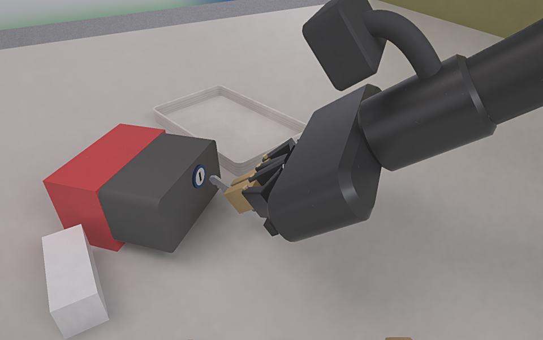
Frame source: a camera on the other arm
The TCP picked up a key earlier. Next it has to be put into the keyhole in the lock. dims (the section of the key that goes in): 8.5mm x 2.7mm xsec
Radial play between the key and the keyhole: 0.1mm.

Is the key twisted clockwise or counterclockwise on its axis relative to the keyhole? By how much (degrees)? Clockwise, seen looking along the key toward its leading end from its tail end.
Unclear from this view: probably between 19 deg clockwise and 26 deg counterclockwise. A closer look or another angle would help.

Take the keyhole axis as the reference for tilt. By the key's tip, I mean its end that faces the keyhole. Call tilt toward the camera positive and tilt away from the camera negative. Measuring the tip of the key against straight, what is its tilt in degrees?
+22°

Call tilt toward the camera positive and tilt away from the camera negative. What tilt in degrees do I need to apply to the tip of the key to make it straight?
-22°

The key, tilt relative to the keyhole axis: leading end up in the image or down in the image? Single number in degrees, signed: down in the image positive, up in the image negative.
-25

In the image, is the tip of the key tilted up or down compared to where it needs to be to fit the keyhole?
up
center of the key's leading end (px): (210, 177)
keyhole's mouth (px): (200, 176)
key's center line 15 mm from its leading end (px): (225, 187)
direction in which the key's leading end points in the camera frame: [-0.82, -0.57, -0.07]
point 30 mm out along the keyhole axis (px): (233, 182)
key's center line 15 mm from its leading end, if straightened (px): (226, 180)
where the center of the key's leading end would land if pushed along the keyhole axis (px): (201, 175)
